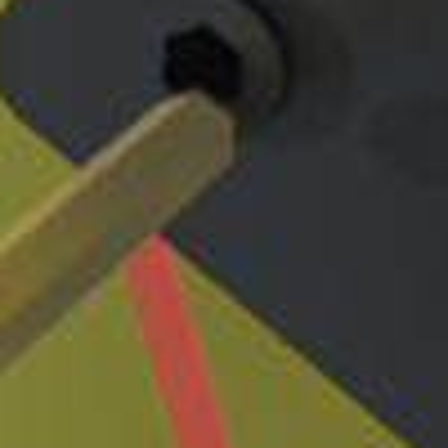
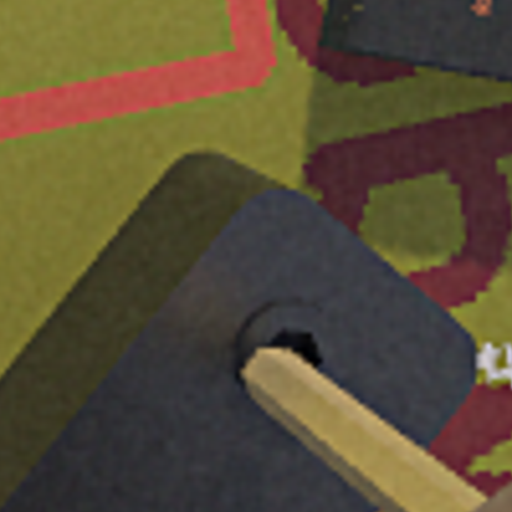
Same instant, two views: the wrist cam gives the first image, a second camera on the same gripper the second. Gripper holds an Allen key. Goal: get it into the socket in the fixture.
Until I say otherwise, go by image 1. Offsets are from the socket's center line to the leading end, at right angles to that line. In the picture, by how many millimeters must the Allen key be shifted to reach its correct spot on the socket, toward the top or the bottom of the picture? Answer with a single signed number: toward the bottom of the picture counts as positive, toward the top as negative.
-2.6 mm
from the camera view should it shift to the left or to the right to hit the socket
to the left
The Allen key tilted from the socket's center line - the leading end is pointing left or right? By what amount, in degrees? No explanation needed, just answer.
0°
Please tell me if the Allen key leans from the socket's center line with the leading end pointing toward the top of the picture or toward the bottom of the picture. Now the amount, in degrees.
0°
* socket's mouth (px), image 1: (202, 68)
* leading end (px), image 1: (197, 131)
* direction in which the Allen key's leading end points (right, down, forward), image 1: [0.51, -0.20, 0.83]
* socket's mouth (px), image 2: (291, 358)
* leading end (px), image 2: (270, 373)
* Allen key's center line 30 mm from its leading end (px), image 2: (390, 471)
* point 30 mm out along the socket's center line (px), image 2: (415, 450)
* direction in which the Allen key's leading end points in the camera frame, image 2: [-0.40, -0.06, 0.91]
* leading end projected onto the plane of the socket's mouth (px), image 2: (260, 365)
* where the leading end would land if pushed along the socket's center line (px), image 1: (216, 115)
